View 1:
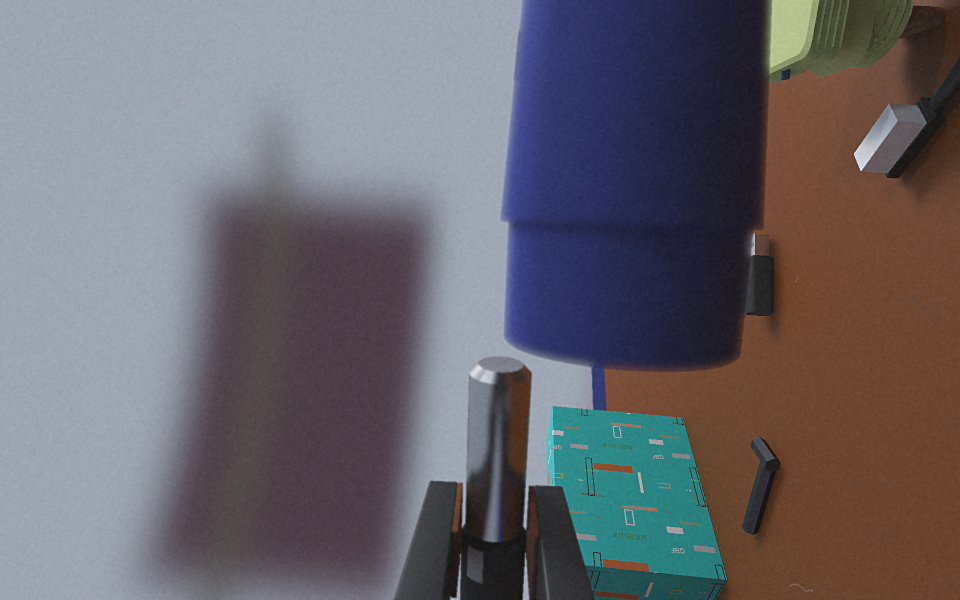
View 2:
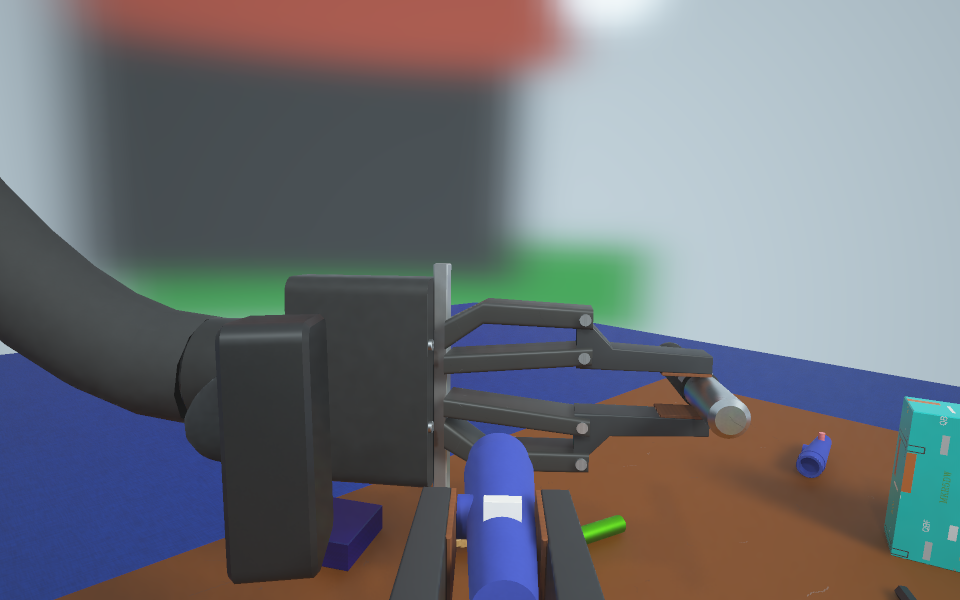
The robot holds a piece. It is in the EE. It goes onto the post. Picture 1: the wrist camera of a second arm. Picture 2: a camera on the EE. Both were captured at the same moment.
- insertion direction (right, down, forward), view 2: [0.14, -0.10, 0.98]
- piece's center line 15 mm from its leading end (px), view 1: [630, 159]
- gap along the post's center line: 30.1 mm
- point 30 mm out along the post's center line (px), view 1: [506, 228]
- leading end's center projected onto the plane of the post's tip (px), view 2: [507, 431]
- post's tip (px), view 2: [730, 420]
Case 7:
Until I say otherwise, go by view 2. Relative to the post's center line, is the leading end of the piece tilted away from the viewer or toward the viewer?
toward
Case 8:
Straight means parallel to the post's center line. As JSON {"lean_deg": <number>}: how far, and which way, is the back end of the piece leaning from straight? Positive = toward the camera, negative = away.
{"lean_deg": -2}
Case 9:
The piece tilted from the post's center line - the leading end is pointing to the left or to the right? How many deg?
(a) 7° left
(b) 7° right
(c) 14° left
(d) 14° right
a
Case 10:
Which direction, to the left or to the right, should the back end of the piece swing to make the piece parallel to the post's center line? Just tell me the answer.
left
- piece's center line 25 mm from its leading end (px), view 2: [499, 498]
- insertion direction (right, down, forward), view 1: [-0.03, 0.97, 0.26]
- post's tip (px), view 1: [500, 364]
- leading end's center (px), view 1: [616, 344]
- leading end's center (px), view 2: [498, 462]
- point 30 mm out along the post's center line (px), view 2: [760, 451]
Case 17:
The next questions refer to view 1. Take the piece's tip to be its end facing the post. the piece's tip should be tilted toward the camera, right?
no
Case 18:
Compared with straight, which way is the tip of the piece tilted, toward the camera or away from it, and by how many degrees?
Toward the camera, 7°
